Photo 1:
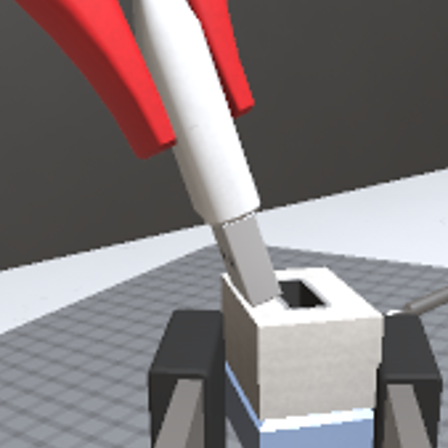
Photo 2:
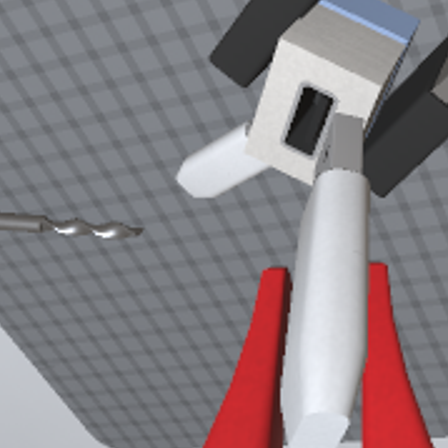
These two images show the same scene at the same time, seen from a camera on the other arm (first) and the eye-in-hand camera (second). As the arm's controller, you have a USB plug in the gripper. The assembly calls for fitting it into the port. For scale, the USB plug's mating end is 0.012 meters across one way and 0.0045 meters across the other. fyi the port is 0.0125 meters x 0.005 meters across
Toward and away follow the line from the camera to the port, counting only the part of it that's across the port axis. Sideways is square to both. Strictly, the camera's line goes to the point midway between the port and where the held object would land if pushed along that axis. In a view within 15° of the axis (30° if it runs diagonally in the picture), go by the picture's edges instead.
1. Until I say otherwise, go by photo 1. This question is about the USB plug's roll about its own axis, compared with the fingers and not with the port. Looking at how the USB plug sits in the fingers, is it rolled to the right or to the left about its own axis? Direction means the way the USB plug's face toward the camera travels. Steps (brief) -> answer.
Across its leading end, its midline runs from (241, 295) to (271, 283)
Square in the fingers, that would run from (243, 297) to (268, 282)
So it's rolled about 20° to the left
So: Left
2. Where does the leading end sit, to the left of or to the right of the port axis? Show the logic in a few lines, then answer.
Leading end at (256, 289), port at (296, 293)
Gap along the axis ≈ 0.9 mm
Pushed straight in, it lands at (256, 296)
Its miss has a component of 39.9 px to the left
Scale that way ≈ 7.22 px/mm
Offset = 39.9 / 7.22 = 5.5 mm
So: Left
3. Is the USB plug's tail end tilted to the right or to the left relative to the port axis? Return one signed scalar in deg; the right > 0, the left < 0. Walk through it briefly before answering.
Leading end at (256, 289)
30 mm back along its center line: (183, 82)
If it were straight, that would be at (257, 69)
The difference has a component of 72.9 px to the left
At about 7.65 px/mm, that's 72.9 / 7.65 = 9.5 mm
Its tail end leans asin(9.5 / 30) = 18° that way, so its leading end points to the right
So: -18
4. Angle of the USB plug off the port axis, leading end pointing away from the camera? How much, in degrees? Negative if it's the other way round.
+4
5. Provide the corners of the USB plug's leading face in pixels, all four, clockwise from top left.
(231, 284), (260, 272), (283, 295), (251, 308)
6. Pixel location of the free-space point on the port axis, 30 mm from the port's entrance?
(299, 76)
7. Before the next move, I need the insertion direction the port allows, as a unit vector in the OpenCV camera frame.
[-0.02, 0.98, 0.18]
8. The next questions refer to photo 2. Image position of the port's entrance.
(308, 121)
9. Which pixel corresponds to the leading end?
(338, 142)
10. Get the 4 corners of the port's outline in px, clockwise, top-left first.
(304, 84), (334, 98), (312, 156), (283, 143)
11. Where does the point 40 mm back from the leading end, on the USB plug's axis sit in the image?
(320, 408)
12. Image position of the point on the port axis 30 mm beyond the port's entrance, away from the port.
(207, 265)
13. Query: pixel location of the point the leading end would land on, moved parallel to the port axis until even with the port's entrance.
(340, 138)
